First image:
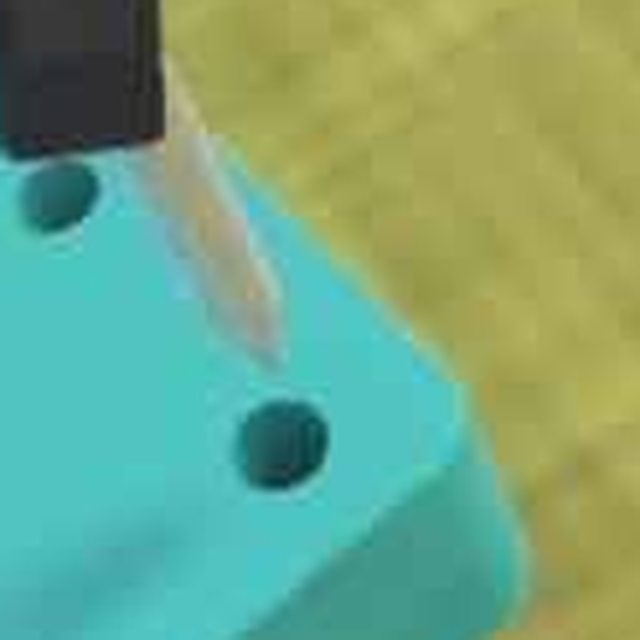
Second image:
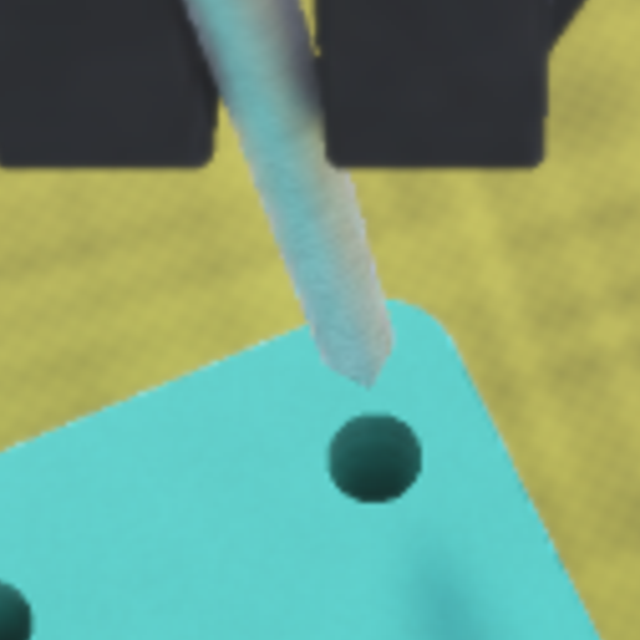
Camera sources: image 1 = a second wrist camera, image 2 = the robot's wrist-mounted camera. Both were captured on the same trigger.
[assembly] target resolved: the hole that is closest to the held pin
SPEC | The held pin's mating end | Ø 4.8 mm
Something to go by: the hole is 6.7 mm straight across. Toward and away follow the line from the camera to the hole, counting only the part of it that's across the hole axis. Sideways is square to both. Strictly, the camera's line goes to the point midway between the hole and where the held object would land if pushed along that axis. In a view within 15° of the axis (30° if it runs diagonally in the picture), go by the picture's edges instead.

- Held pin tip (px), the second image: (369, 382)
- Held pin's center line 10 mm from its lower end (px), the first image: (224, 270)
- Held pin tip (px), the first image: (275, 368)

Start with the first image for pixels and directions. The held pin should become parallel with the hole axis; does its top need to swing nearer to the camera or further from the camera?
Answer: Nearer

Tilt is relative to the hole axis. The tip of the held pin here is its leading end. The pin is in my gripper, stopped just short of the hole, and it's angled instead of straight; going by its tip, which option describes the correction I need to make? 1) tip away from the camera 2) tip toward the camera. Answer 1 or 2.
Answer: 1
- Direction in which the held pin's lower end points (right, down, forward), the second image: [0.07, 0.37, 0.93]
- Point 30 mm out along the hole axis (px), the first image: (120, 178)
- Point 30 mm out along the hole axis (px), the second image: (349, 276)
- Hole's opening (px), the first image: (279, 444)
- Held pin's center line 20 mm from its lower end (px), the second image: (325, 250)
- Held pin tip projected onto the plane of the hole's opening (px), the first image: (312, 434)
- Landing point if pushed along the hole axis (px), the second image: (375, 427)

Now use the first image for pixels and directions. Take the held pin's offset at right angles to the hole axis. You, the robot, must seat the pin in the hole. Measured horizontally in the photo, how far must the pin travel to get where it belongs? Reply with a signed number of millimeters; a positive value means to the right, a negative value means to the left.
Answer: -2 mm
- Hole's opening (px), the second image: (374, 458)
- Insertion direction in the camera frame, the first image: [0.29, 0.55, 0.78]
